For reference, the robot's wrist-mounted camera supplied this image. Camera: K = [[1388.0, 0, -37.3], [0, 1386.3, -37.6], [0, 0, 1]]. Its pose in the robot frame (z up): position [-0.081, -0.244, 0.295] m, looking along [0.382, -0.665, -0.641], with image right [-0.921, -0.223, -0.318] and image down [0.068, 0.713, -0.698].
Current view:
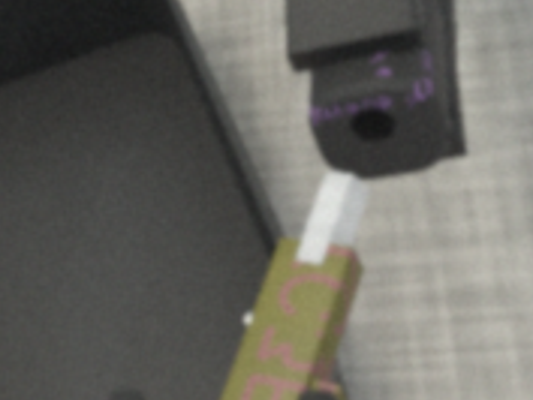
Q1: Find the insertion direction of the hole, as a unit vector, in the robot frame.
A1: [0.05, -0.97, -0.23]
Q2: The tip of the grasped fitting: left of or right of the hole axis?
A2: left
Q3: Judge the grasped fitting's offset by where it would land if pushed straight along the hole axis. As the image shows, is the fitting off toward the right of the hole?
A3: No
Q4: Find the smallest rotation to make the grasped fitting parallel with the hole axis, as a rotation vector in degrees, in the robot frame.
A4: [13, -3, 16]
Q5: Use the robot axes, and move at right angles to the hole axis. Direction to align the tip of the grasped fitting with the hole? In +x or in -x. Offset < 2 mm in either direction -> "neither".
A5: -x
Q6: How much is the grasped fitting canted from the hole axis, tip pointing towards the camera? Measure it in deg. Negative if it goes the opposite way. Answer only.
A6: +16
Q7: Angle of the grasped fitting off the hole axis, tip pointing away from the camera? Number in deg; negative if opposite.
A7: -16
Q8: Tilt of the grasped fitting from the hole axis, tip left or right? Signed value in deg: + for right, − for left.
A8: +15
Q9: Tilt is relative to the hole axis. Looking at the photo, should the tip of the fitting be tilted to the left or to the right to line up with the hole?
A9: To the left.
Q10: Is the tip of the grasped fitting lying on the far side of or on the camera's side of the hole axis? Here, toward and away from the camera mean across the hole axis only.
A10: camera's side
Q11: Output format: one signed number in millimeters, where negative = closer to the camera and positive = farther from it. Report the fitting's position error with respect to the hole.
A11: -5.3
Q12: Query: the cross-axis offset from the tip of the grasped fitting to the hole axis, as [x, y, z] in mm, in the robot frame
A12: [-2.6, 1.2, -5.5]
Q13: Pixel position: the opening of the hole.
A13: (372, 124)
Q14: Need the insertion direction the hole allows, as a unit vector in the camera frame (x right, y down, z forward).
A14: [0.24, -0.53, 0.81]
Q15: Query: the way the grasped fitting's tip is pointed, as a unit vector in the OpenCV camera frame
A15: [0.43, -0.71, 0.55]
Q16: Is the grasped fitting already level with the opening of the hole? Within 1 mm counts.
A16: no
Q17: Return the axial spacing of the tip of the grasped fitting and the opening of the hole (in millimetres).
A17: 19.2
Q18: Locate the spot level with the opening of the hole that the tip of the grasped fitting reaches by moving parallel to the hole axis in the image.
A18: (348, 92)
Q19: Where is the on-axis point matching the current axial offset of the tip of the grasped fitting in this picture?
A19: (372, 219)
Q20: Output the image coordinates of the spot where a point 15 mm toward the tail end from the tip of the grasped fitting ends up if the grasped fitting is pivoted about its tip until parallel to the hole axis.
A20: (343, 272)
